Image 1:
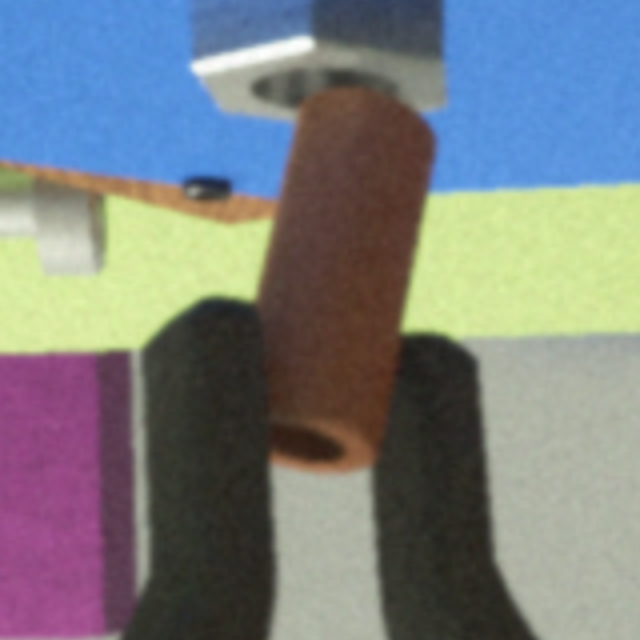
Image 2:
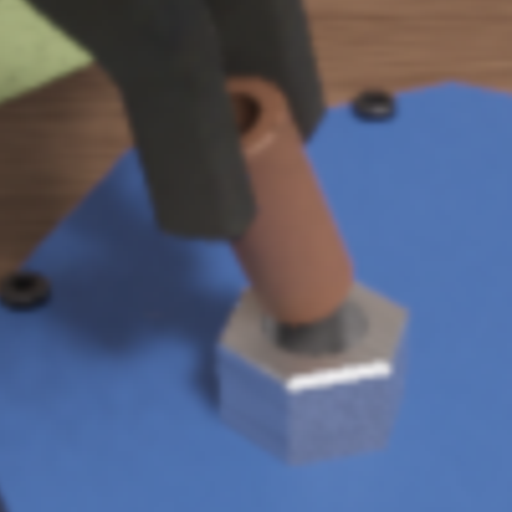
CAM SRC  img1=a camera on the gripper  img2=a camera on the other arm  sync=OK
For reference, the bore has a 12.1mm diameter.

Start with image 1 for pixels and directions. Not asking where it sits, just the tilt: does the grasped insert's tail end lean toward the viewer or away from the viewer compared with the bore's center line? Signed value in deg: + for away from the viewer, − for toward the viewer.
-20
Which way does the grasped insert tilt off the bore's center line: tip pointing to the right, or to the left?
Right
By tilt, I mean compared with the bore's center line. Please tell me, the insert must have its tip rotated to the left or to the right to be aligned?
To the left.
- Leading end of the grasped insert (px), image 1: (367, 134)
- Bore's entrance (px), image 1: (326, 91)
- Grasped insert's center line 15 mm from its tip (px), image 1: (332, 297)
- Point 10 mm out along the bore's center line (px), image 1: (329, 216)
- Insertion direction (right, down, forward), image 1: [-0.03, -1.00, 0.00]
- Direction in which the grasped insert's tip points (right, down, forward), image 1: [0.14, -0.93, 0.35]
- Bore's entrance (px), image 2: (314, 324)
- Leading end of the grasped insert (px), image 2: (304, 282)
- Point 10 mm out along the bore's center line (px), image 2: (315, 249)
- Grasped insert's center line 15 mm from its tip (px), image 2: (265, 196)
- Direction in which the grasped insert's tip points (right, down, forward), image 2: [0.22, 0.63, 0.75]
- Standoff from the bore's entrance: 0.0036 m
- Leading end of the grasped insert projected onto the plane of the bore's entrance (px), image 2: (304, 308)
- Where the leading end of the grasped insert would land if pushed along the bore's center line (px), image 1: (366, 89)
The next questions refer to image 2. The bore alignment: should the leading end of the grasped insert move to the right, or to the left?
Right
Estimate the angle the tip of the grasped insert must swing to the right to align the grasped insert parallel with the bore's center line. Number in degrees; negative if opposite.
-16
